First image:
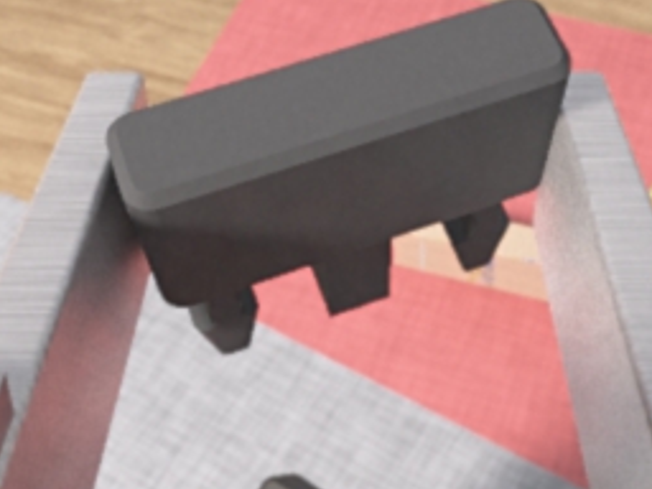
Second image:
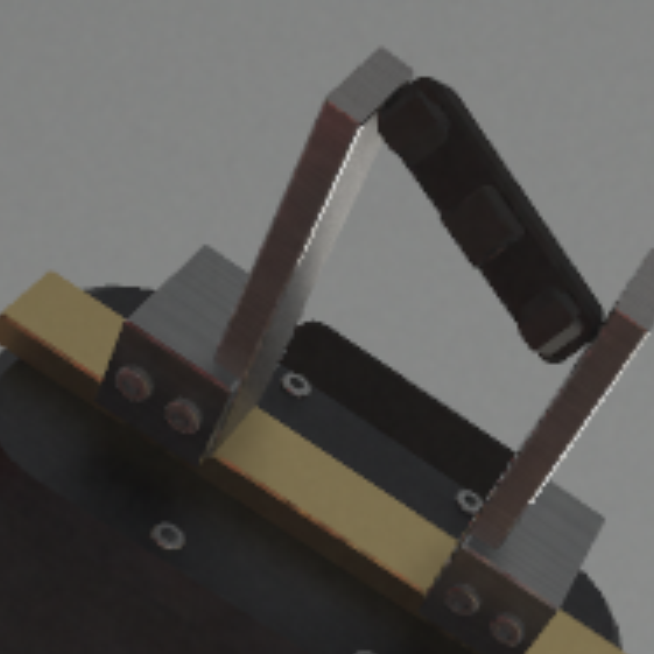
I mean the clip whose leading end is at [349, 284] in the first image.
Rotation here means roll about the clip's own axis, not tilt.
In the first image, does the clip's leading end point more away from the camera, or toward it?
away

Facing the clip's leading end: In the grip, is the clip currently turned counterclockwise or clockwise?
clockwise
